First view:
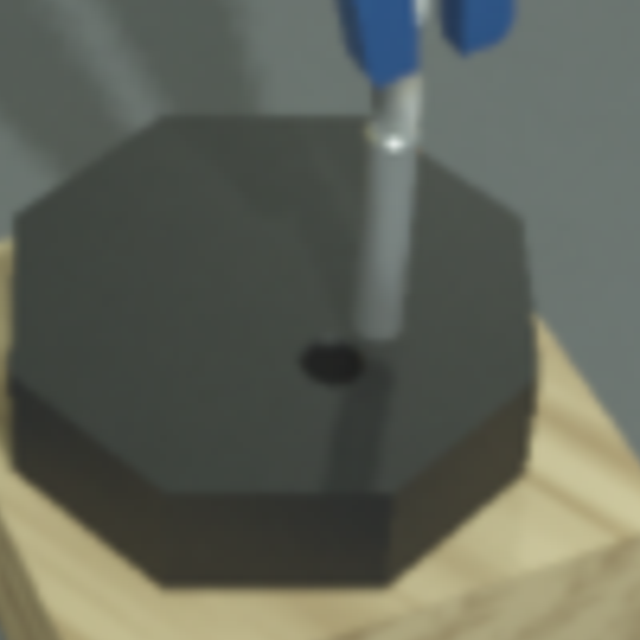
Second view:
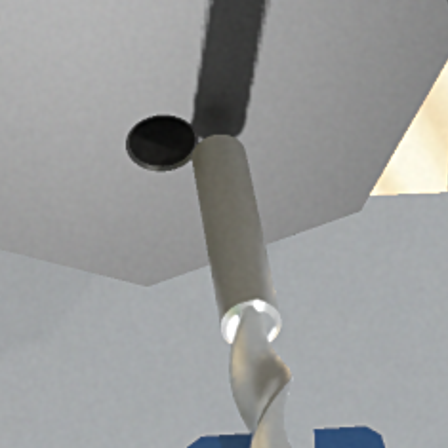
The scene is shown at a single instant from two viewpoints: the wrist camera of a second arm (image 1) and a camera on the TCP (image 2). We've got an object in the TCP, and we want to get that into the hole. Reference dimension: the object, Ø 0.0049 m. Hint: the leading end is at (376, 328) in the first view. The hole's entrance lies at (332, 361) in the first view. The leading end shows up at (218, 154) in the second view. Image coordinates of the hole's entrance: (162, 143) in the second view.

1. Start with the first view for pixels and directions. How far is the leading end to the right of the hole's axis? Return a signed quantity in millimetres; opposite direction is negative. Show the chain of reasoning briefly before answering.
Leading end at (376, 328), hole at (332, 361)
Gap along the axis ≈ 2.4 mm
Pushed straight in, it lands at (375, 344)
Its miss has a component of 41.7 px right
Scale that way ≈ 10.22 px/mm
Offset = 41.7 / 10.22 = 4.1 mm
=> 4.1
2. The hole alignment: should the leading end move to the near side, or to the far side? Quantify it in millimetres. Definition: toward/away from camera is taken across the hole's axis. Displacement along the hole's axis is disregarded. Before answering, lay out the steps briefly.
The first view: leading end at (376, 328), hole at (332, 361)
The second view: leading end at (218, 154), hole at (162, 143)
Let g be the gap along the axis, d the offset away from the first view's camera, and s the offset to the right in the first view
s ≈ 4.1 mm
In the first view it looks 3.6 mm out along the axis: 0.68 g + 0.74 d - 0.01 s = 3.6
In the second view it looks 1.3 mm out along the axis: 0.63 g - 0.66 d + 0.4 s = 1.3
Solving: g = 2.4 mm, d = 2.8 mm
=> Near side, 2.8 mm
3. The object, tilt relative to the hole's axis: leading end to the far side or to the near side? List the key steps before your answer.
If it were straight, the object would be seen about 43° from end-on
It's seen about 49° from end-on
Its back end leans 49 - 43 = 6° to the far side, so its leading end points to the near side
=> Near side
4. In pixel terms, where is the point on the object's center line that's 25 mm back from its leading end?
(393, 125)
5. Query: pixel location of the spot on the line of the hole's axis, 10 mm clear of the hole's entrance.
(337, 290)
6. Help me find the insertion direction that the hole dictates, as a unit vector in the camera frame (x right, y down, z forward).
[0.00, 0.70, 0.71]
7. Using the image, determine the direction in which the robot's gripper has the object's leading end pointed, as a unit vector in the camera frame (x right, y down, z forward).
[-0.01, 0.77, 0.64]
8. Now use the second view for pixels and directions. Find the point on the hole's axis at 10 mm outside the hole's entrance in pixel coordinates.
(167, 216)
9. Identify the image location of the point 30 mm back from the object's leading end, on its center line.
(260, 372)
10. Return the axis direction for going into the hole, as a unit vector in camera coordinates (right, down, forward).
[-0.09, -0.58, 0.81]
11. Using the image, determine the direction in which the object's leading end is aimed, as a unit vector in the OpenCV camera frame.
[-0.13, -0.51, 0.85]
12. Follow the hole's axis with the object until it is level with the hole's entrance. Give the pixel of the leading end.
(216, 137)
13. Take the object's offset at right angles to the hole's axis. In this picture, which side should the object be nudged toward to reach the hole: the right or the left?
It should be nudged toward the left.
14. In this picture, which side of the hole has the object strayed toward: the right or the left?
It has strayed toward the right.
